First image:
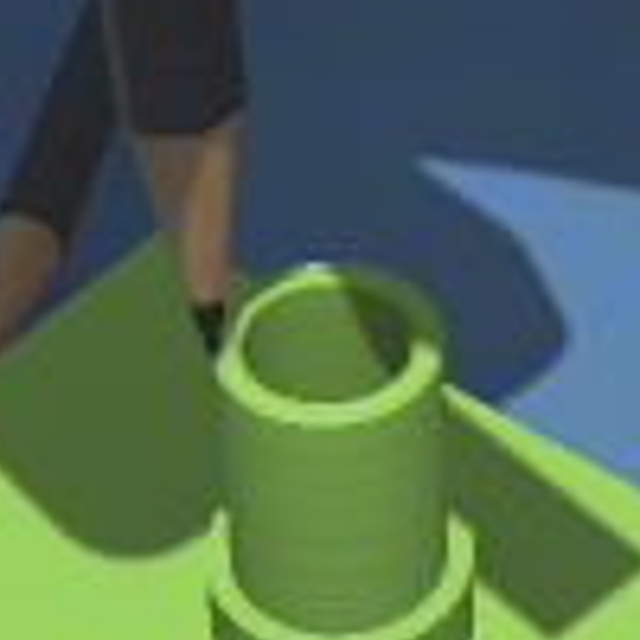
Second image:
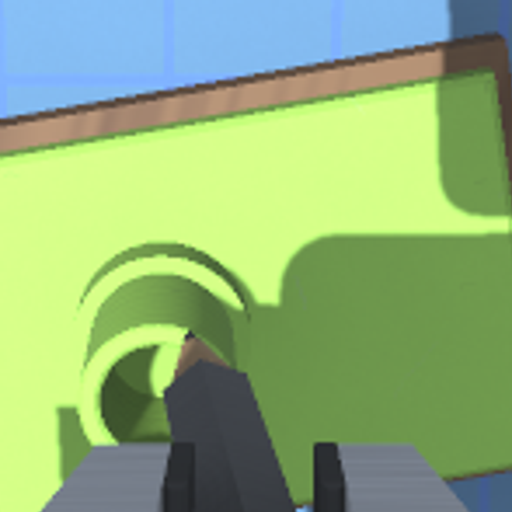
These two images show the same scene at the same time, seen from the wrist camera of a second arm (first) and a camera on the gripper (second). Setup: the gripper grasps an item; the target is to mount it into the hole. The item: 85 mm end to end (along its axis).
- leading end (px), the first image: [213, 352]
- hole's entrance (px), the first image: [327, 337]
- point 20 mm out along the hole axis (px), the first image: [315, 125]
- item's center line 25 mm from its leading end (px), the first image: [175, 62]
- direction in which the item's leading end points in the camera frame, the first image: [0.07, 0.83, 0.56]
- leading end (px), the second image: [189, 335]
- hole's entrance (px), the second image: [158, 403]
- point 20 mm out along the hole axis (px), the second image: [155, 468]
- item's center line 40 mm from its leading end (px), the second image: [229, 477]
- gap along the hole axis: 1.3 mm
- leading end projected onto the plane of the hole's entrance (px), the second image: [189, 332]
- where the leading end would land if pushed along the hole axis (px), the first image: [214, 365]
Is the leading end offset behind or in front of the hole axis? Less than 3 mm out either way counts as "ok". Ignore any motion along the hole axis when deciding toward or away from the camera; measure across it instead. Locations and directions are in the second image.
in front
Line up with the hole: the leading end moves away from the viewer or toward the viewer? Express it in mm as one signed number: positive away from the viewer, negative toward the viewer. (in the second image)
8.1
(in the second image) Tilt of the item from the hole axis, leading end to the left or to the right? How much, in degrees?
left, 5°
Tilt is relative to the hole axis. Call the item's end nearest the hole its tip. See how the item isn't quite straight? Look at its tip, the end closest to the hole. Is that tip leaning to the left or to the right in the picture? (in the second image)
Left
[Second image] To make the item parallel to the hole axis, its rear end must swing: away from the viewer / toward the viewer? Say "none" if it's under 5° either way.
none
